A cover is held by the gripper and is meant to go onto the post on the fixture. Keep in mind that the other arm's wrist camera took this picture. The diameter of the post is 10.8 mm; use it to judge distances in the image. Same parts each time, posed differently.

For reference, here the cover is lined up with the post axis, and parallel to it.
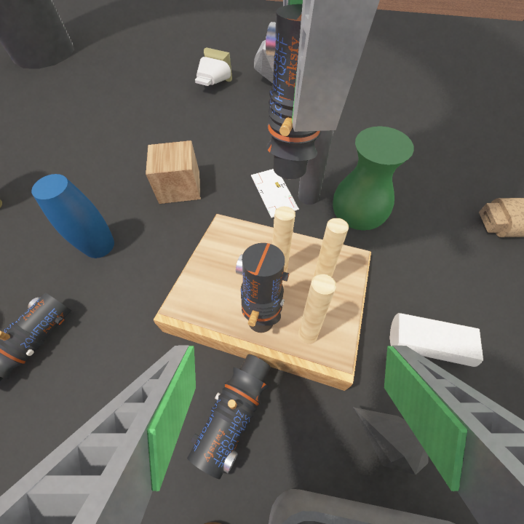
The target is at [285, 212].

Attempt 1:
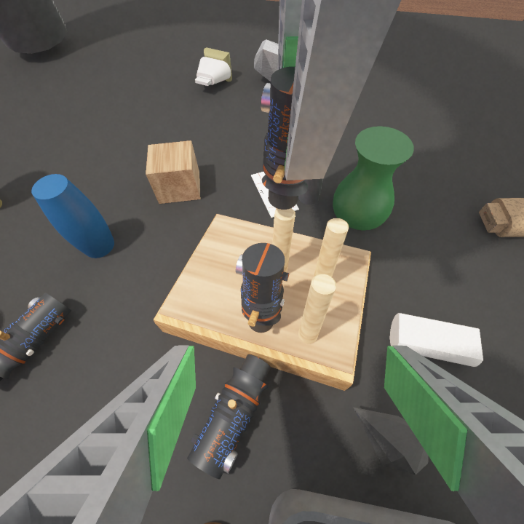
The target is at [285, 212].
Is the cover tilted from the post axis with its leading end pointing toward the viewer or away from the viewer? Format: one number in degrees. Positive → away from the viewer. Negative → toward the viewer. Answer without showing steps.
5.6
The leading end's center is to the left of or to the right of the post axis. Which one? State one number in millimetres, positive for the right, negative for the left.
-1.8
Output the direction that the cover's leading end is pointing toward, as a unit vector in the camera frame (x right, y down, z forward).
[-0.03, 0.54, 0.84]

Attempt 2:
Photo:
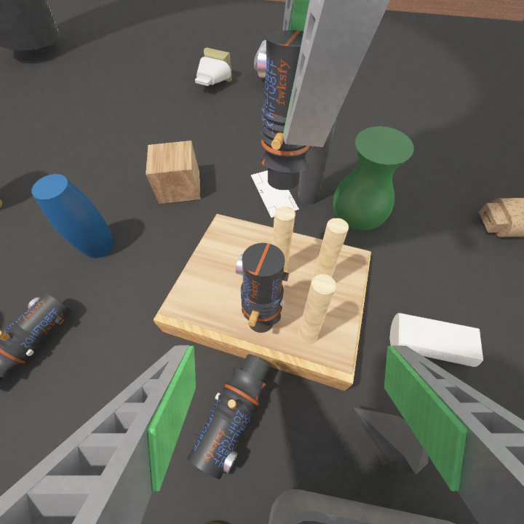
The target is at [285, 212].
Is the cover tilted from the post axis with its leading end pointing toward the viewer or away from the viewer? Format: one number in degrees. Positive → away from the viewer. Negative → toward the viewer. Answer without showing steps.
-2.4
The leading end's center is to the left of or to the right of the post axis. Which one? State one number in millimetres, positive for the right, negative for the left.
-2.6
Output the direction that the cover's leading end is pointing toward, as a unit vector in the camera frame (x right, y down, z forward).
[-0.01, 0.65, 0.76]

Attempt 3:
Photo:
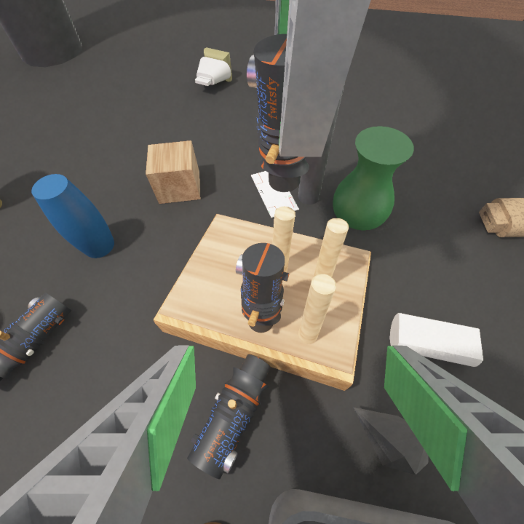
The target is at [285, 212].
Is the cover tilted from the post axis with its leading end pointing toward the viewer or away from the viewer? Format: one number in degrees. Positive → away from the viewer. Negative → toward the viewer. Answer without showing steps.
8.6
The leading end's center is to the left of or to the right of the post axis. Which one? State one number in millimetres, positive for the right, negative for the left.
-1.9
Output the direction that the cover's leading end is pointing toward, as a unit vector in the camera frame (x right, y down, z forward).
[0.07, 0.50, 0.86]

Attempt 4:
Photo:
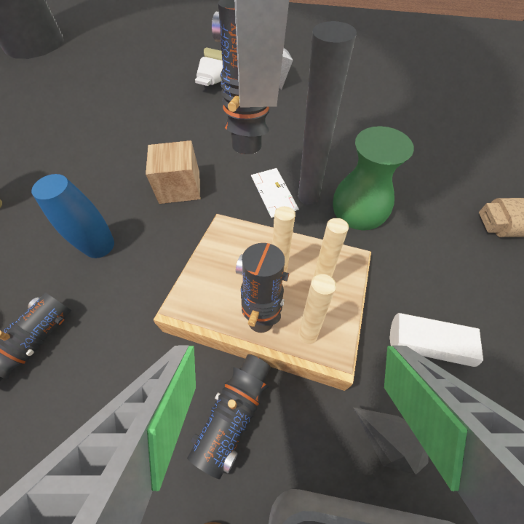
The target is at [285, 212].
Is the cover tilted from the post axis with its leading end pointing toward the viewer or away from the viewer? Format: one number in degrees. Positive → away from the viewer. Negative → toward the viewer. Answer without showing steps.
0.0
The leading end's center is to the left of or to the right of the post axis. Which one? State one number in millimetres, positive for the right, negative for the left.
-20.8
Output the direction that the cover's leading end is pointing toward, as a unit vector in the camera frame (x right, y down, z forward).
[-0.02, 0.62, 0.79]

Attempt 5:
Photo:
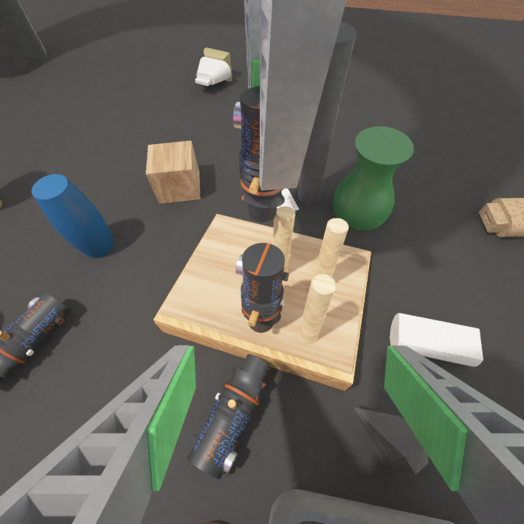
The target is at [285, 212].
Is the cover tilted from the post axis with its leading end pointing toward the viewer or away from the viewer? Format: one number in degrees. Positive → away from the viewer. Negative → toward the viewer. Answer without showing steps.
0.0
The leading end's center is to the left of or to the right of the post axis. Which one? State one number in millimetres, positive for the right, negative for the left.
-11.8
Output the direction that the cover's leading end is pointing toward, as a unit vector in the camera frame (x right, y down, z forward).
[-0.02, 0.62, 0.79]

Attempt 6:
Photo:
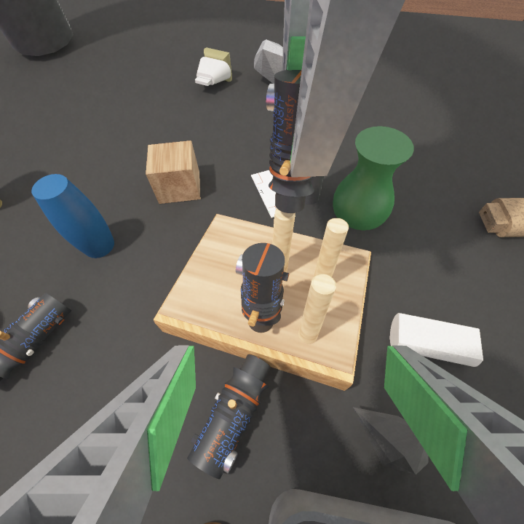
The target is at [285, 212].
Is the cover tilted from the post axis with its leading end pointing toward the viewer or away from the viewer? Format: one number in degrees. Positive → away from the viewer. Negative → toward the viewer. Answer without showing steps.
-6.6
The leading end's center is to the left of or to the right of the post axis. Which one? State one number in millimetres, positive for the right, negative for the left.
1.9
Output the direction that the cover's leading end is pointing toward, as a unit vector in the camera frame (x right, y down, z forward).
[0.00, 0.71, 0.71]

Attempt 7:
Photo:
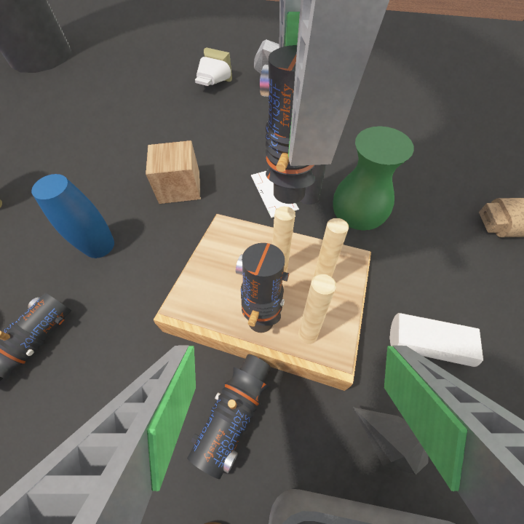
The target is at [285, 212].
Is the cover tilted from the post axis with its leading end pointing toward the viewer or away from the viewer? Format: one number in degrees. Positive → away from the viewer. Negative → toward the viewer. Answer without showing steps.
3.4
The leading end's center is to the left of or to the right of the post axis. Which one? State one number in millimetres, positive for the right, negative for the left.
0.9
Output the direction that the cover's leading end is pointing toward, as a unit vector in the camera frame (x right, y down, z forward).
[0.02, 0.57, 0.82]
